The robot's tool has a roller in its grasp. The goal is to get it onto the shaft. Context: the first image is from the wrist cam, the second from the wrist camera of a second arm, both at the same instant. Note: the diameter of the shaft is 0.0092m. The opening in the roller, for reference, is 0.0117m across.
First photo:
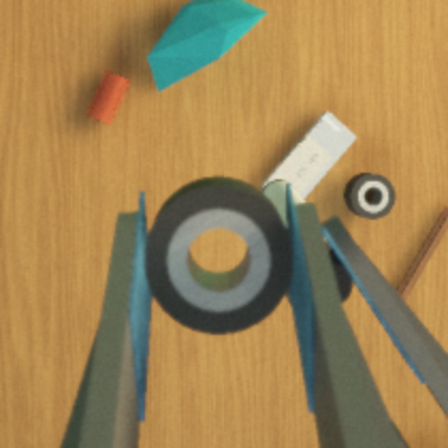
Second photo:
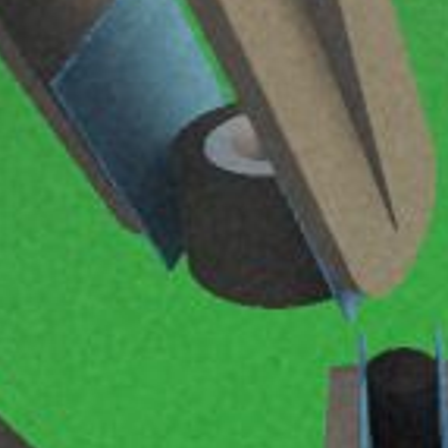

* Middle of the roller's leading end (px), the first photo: (218, 243)
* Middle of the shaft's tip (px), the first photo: (330, 285)
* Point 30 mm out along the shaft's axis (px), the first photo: (353, 323)
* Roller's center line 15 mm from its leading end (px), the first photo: (218, 257)
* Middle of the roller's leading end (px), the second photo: (289, 254)
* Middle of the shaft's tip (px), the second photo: (401, 369)
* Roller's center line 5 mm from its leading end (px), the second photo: (285, 222)
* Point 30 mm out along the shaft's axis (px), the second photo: (389, 156)
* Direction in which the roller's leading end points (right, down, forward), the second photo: [0.05, 0.85, 0.52]
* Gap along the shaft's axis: 5 mm
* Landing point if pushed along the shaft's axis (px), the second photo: (292, 283)
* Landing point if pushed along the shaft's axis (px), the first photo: (217, 239)

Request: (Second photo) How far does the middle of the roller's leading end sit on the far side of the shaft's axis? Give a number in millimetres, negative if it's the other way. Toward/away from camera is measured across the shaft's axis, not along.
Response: 22

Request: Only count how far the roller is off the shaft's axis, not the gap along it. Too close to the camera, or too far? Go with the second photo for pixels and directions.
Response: Too far.

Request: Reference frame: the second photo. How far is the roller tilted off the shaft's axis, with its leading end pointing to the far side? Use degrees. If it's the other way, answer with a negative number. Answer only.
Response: 0

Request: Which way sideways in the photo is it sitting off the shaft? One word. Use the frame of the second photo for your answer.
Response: left

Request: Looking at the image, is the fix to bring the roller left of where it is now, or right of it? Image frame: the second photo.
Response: The fix is to bring it right.

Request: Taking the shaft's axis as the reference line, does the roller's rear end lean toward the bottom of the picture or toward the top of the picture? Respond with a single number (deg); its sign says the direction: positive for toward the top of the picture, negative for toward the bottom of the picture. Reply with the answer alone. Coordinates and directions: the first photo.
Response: 0
